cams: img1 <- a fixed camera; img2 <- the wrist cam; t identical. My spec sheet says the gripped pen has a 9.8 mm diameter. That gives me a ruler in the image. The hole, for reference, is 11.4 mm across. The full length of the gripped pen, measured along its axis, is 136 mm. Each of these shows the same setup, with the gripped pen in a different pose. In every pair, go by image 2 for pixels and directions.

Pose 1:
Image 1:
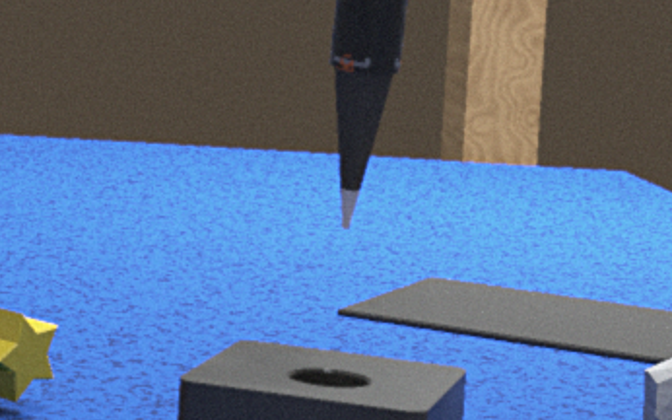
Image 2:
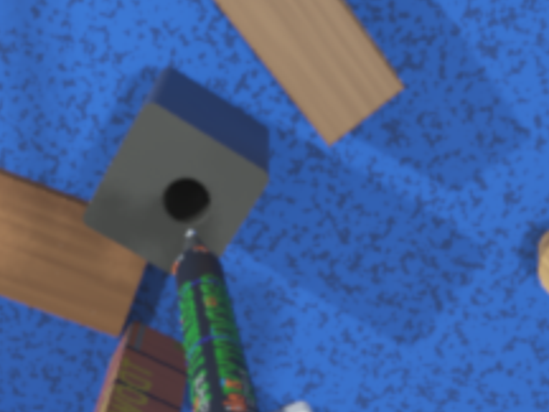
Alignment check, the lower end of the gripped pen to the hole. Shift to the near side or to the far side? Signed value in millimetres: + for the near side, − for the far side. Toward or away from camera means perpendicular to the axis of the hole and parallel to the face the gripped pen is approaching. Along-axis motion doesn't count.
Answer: -0.7

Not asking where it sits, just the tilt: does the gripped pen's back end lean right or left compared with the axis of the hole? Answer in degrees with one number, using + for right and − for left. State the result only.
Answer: 7.6

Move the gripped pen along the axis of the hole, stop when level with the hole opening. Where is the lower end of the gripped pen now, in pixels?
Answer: (197, 201)

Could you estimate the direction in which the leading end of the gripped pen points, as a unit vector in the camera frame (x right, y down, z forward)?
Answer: [-0.14, -0.47, 0.87]

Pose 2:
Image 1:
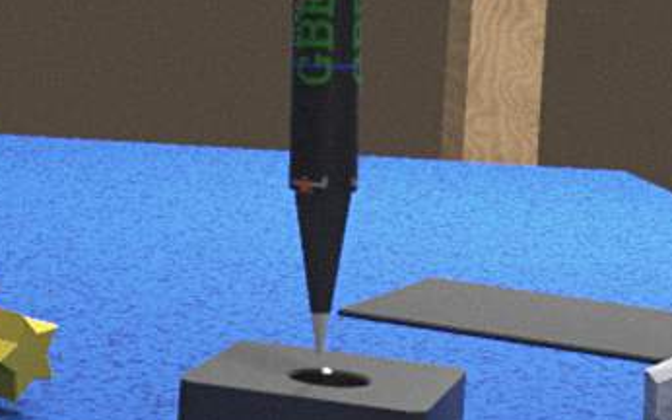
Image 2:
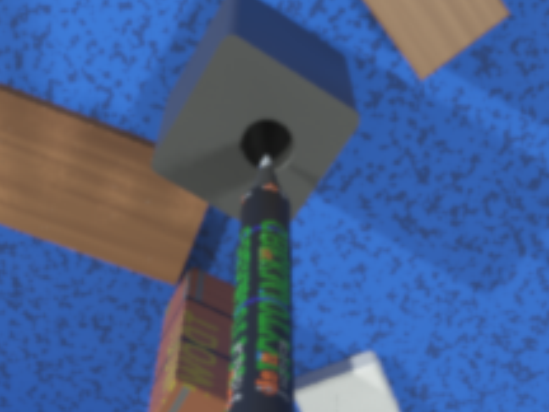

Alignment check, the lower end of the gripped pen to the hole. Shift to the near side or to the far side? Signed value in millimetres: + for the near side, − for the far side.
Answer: 1.7

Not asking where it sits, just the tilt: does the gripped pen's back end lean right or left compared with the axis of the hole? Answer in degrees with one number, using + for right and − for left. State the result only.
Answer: -0.5

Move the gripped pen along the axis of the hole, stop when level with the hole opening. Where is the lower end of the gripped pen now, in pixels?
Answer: (266, 153)

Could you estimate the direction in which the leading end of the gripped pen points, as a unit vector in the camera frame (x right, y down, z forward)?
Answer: [0.00, -0.60, 0.80]
